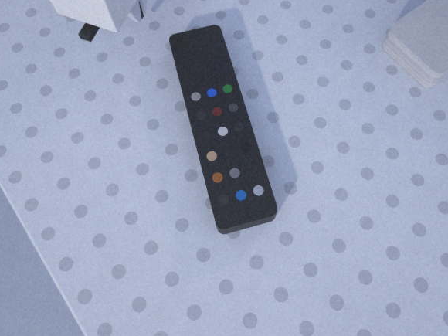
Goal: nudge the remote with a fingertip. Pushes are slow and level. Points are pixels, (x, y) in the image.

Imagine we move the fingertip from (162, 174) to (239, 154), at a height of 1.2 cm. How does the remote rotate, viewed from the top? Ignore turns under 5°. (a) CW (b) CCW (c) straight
b

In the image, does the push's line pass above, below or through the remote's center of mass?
Below it

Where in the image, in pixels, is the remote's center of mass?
(219, 121)

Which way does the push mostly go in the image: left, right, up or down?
right
